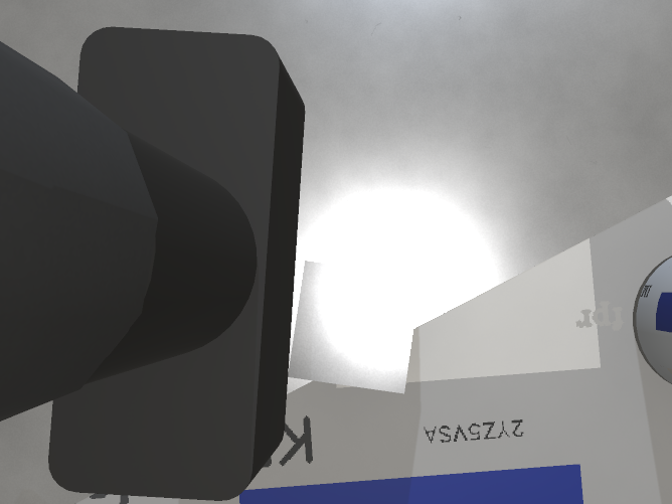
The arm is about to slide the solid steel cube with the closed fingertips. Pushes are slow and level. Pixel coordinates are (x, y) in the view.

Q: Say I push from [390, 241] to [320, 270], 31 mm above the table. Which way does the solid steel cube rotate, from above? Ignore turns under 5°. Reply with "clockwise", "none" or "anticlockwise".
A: anticlockwise

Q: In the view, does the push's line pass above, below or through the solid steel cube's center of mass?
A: Above it

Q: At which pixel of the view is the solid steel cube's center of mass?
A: [358, 323]
